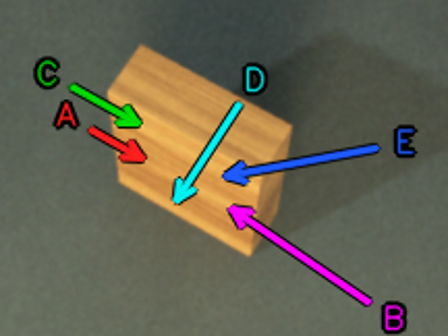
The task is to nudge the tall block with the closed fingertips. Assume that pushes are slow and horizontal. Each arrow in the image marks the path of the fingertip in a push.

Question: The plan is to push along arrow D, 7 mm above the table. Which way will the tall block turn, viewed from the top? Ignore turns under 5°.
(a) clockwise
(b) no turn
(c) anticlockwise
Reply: c
